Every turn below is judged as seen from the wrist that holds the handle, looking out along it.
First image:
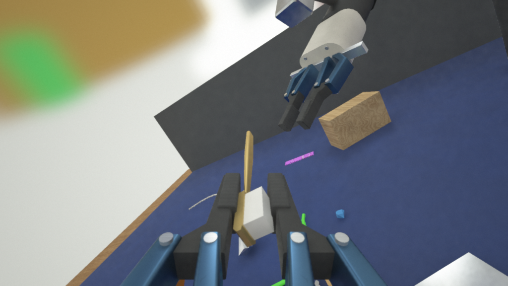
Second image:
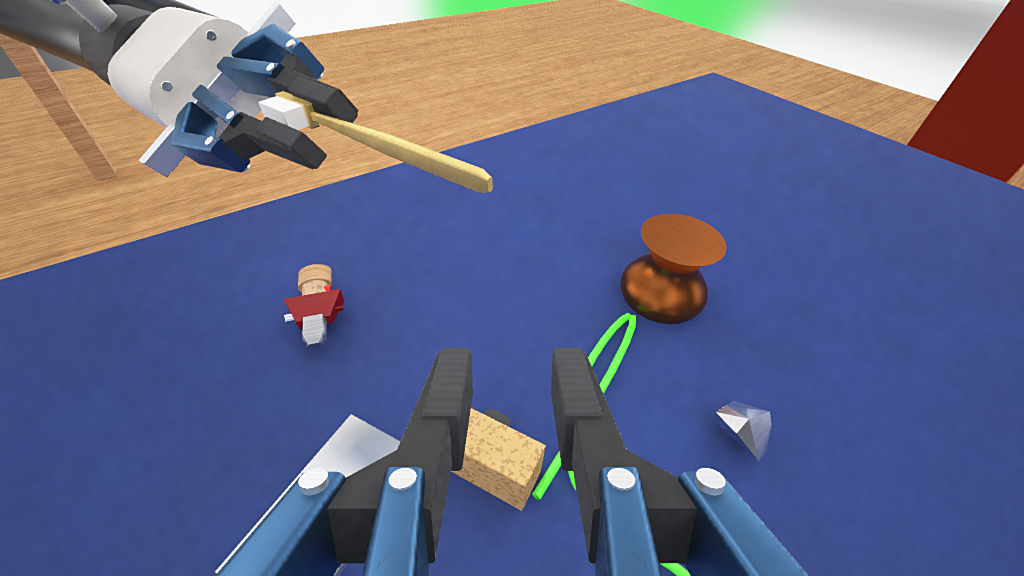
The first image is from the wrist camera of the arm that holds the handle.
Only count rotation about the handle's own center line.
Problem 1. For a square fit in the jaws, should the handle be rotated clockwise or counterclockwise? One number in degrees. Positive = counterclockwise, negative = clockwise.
-29
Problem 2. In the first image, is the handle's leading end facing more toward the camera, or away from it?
Away
